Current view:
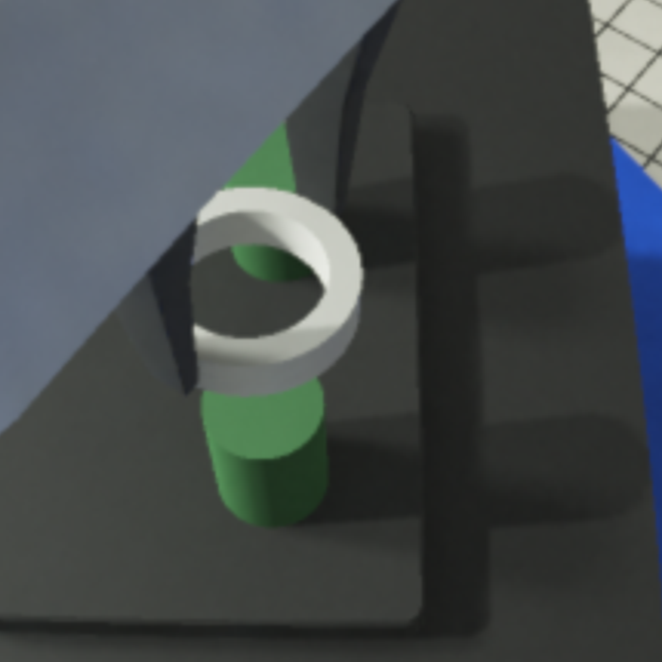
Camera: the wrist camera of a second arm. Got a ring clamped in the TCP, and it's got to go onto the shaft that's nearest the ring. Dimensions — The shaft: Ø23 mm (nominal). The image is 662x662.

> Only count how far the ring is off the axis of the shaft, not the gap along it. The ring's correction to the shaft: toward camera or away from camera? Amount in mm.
Toward camera, 2 mm.
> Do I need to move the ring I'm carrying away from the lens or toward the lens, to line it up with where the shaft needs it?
I need to move it toward the lens.
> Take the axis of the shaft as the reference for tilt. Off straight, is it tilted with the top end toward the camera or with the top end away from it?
Top away
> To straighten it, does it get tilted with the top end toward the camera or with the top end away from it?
Top toward
